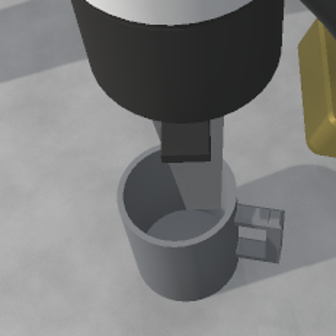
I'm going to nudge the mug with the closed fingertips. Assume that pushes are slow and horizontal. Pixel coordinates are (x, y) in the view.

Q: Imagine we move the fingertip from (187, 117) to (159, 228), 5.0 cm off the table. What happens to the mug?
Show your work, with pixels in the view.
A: In the view, it goes mostly down.
The center of mass is at (193, 230). Projected to the push's height, it's at (192, 221).
The push's line passes left of the center of mass.
Pushing down, left of the center of mass, turns it counterclockwise.
Answer: It slides, and turns counterclockwise by about 35° (seen from above).
